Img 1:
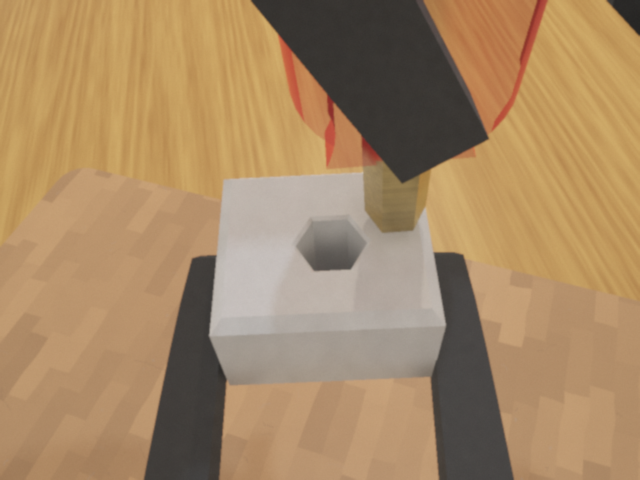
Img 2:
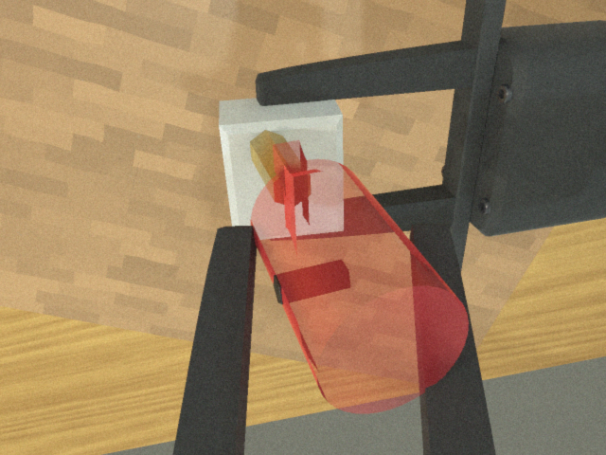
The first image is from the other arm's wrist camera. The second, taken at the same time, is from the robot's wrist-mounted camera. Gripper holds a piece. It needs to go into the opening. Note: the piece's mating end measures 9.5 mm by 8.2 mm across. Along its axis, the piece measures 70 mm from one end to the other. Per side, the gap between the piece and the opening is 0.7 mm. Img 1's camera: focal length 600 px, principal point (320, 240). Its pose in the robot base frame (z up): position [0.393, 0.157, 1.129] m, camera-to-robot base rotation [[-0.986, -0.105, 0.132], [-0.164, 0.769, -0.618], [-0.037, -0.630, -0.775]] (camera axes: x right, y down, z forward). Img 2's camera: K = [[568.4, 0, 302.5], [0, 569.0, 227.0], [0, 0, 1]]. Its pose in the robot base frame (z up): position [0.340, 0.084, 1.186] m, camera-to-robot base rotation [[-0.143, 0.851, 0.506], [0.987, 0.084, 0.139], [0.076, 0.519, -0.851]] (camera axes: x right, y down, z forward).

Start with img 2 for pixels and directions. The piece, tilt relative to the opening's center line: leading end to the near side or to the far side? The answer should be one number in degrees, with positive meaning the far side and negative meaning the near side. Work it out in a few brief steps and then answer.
If it were straight, the piece would be seen about 24° from end-on
It's seen about 29° from end-on
Its rear end leans 29 - 24 = 5° to the far side, so its leading end points to the near side
Final answer: -5
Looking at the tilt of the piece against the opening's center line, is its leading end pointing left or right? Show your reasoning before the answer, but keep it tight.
Leading end at (266, 146)
50 mm back along its center line: (342, 270)
If it were straight, that would be at (287, 267)
The difference has a component of 54.6 px right
At about 5.91 px/mm, that's 54.6 / 5.91 = 9.2 mm
Its rear end leans asin(9.2 / 50) = 11° that way, so its leading end points left
Final answer: left
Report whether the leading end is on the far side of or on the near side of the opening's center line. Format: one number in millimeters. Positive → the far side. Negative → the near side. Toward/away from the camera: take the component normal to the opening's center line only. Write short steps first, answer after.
Img 2: leading end at (266, 146), opening at (289, 180)
Img 1: leading end at (395, 209), opening at (331, 242)
Let g be the gap along the axis, d the offset away from img 2's camera, and s the offset to the right in img 2
s ≈ -3.9 mm
In img 2 it looks -9.1 mm out along the axis: 0.46 g + 0.89 d + 0.03 s = -9.1
In img 1 it looks 4.7 mm out along the axis: 0.59 g - 0.09 d - 0.8 s = 4.7
Solving: g = 1.1 mm, d = -10.6 mm
Final answer: -10.6
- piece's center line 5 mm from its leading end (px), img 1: (395, 193)
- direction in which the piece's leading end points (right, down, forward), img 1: [0.09, 0.43, 0.90]
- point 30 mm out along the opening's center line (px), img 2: (304, 245)
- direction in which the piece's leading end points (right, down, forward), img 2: [-0.31, -0.53, 0.79]
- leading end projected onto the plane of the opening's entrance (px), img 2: (266, 145)
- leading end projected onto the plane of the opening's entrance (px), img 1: (394, 213)
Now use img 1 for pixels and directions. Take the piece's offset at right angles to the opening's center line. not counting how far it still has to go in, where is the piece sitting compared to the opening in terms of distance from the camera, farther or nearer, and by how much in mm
farther, 6.0 mm
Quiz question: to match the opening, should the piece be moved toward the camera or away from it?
Toward it
